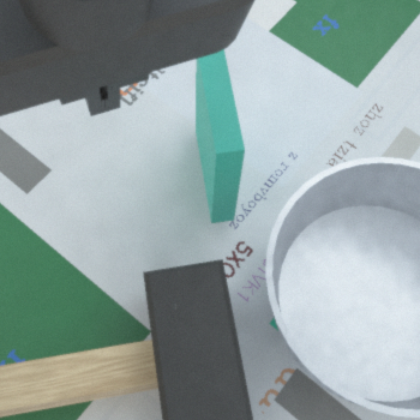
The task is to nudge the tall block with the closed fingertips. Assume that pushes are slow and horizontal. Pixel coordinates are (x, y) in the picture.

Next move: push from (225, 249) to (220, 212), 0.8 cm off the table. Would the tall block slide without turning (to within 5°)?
Yes
